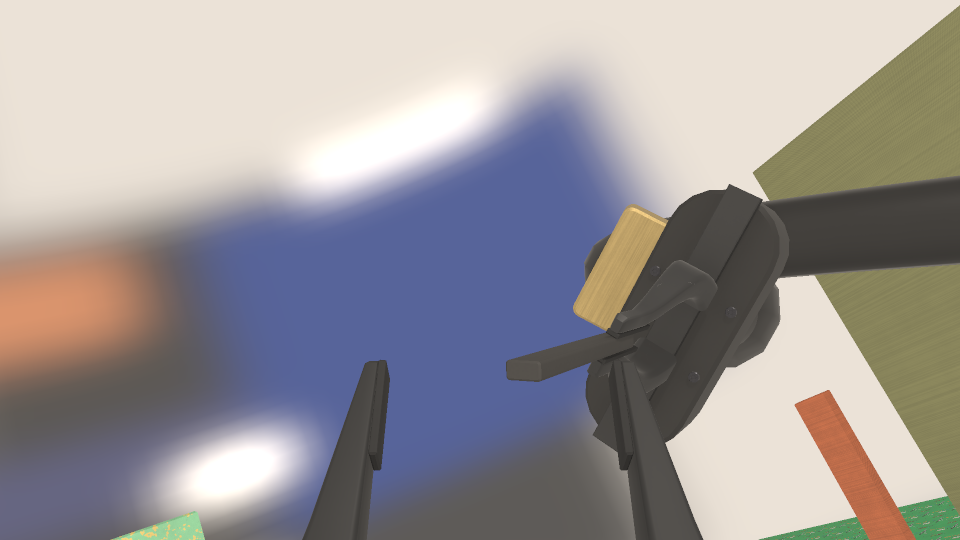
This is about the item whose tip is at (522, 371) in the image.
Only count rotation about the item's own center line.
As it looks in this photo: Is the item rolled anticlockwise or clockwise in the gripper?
Anticlockwise
